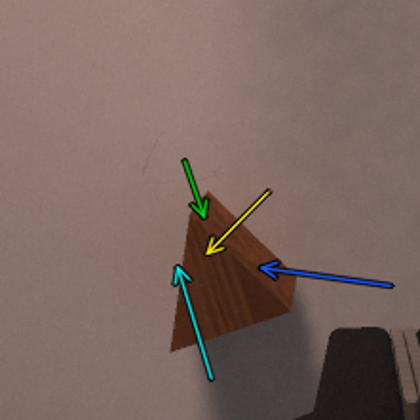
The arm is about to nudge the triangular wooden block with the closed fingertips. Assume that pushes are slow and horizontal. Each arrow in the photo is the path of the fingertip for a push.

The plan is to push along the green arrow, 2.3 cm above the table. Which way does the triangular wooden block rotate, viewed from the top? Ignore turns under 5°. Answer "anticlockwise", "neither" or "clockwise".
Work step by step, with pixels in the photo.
The push goes from [184, 160] to [203, 216].
In the photo, it goes mostly down.
The center of mass is at [224, 275].
The push's line passes through the center of mass.
Pushing down, through the center of mass, slides it with almost no turn.
Answer: neither
